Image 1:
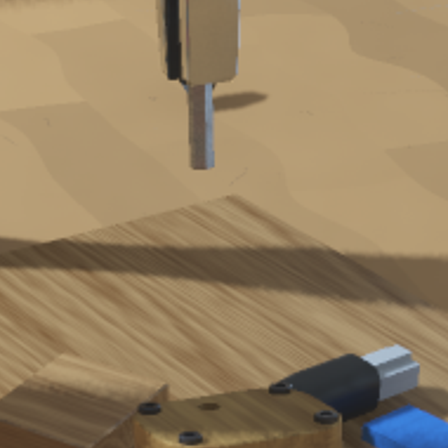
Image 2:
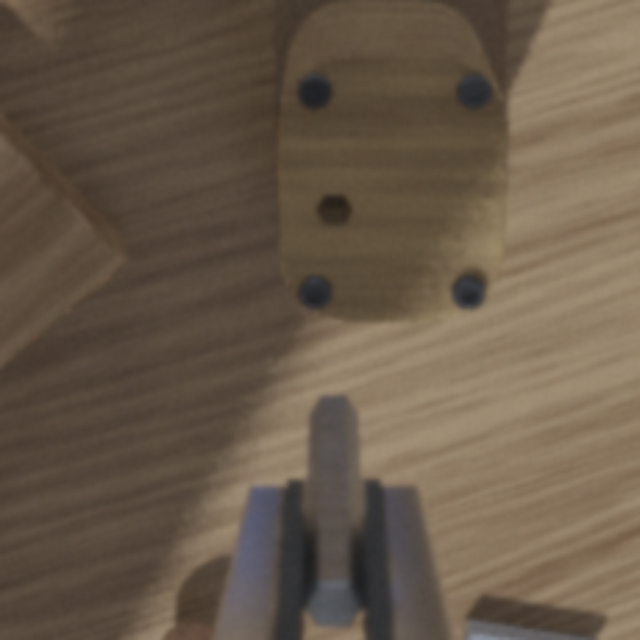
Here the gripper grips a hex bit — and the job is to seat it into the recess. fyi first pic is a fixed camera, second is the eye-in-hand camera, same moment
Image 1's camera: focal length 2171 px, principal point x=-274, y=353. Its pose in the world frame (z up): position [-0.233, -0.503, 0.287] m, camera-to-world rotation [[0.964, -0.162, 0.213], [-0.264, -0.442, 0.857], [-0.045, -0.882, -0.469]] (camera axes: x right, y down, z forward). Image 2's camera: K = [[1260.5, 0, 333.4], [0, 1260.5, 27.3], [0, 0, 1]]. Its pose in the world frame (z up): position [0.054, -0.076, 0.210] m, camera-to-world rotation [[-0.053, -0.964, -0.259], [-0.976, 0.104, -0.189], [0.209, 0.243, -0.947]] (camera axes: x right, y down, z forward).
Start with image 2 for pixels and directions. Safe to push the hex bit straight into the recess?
Yes. It's lined up and straight, so slide it straight in.
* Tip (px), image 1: x=202, y=168
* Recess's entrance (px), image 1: x=209, y=406
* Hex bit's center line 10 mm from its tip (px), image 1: x=200, y=124
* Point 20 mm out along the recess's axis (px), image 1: x=206, y=323
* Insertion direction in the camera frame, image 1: [0.09, 0.96, 0.28]
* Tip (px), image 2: x=333, y=412
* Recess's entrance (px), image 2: x=334, y=209
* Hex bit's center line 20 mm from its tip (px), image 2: x=333, y=529
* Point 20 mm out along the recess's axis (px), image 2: x=334, y=267
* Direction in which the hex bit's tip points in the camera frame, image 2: [0.00, -0.25, 0.97]
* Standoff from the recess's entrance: 56.1 mm
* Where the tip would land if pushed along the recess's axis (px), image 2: x=334, y=210
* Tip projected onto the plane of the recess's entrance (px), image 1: x=208, y=406
